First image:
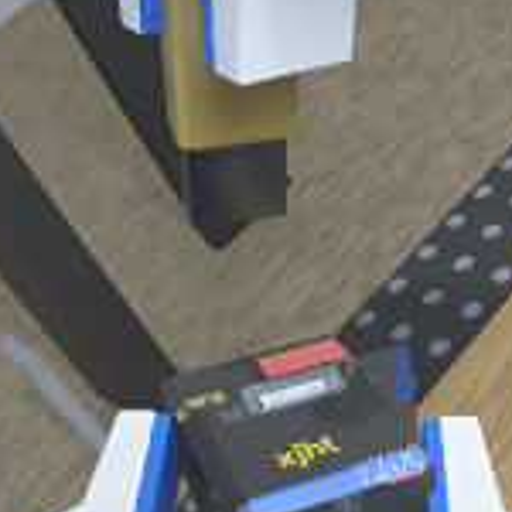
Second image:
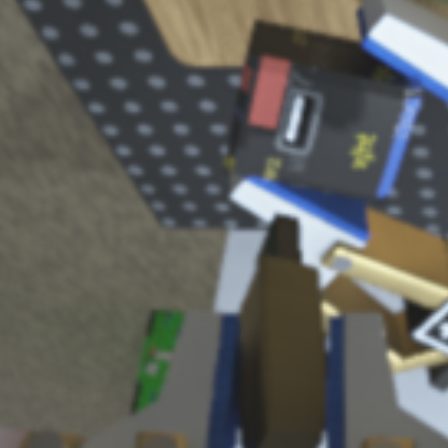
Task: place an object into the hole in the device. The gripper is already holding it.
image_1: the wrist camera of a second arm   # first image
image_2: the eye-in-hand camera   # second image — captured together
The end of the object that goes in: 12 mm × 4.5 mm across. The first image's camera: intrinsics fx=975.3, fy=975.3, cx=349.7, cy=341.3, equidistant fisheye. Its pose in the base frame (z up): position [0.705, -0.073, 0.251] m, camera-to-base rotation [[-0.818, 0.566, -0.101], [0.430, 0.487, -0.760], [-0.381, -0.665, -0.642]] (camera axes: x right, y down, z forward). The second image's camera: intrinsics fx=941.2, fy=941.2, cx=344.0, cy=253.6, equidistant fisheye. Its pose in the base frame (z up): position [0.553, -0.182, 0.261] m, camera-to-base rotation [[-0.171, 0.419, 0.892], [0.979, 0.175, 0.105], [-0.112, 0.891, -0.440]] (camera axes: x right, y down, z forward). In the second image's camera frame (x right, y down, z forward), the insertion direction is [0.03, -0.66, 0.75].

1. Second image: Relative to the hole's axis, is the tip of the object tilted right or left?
left
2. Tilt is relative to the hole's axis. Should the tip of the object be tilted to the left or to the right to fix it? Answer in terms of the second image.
The tip should be tilted to the right.
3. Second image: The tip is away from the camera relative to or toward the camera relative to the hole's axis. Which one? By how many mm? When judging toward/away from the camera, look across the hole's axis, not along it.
away, 6 mm
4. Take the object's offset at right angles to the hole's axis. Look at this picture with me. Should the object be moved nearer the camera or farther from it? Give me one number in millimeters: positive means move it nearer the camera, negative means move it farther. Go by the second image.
+6 mm
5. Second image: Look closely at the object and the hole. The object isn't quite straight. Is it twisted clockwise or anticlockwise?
clockwise
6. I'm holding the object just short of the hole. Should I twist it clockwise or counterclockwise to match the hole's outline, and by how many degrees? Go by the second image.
Counterclockwise, 7 degrees.
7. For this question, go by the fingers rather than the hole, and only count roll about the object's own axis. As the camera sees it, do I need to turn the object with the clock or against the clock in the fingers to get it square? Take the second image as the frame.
against
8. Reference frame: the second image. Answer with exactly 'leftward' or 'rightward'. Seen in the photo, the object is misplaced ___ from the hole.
leftward
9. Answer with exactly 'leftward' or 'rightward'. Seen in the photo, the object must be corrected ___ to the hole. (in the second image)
rightward
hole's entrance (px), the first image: [294, 388]
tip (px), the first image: [236, 213]
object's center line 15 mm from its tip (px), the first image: [230, 103]
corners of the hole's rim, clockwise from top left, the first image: [247, 391], [328, 368], [342, 386], [259, 410]
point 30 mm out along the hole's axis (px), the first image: [280, 192]
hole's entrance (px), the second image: [299, 122]
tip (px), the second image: [276, 239]
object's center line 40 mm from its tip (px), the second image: [284, 429]
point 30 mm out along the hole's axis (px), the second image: [286, 222]
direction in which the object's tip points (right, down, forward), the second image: [-0.08, -0.67, 0.74]
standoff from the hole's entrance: 28 mm
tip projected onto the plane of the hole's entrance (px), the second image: [289, 145]
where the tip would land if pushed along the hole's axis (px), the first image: [254, 396]
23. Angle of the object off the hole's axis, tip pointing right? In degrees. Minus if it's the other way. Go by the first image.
-2
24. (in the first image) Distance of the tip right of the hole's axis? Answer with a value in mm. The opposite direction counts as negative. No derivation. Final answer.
-6
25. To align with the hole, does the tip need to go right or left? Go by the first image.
right
